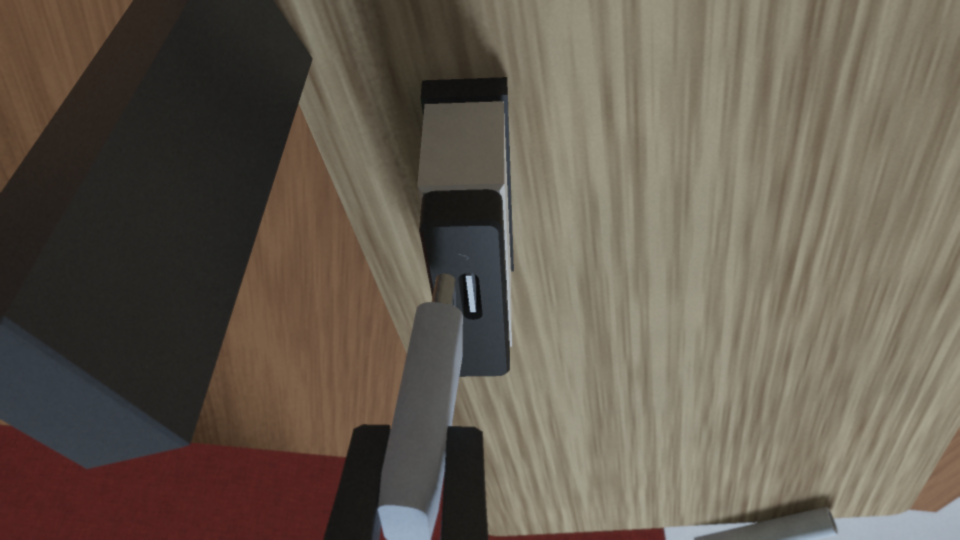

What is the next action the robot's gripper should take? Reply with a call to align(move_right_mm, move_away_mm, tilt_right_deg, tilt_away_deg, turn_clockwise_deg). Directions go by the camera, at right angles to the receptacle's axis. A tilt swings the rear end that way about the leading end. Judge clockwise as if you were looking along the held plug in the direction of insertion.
align(5.3, 11.0, 6, 1, -4)
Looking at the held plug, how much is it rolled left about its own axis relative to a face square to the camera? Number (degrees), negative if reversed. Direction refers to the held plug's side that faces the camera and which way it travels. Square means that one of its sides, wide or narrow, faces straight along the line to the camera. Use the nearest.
7
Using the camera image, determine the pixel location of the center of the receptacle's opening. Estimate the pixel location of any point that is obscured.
(470, 297)
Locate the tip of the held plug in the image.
(446, 299)
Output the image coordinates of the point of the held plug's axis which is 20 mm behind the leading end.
(431, 382)
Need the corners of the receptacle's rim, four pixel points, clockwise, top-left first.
(457, 273), (478, 273), (483, 319), (463, 319)
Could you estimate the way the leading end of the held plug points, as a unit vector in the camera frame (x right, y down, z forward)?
[0.12, -0.78, 0.62]
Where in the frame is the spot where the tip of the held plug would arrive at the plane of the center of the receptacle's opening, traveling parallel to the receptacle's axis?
(448, 267)
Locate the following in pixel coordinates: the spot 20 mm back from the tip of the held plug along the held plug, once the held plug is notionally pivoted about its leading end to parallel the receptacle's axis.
(442, 384)
